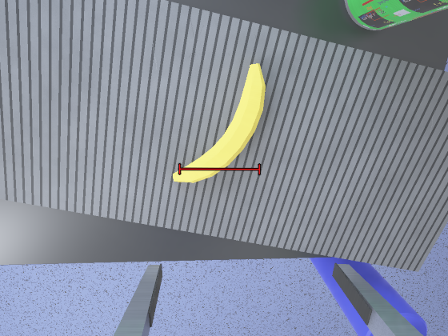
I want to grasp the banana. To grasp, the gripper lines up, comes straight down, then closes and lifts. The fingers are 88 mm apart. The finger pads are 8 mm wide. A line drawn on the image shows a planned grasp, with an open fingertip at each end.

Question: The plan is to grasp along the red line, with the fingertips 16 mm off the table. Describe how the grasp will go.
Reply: It slips out of the fingers as they lift.
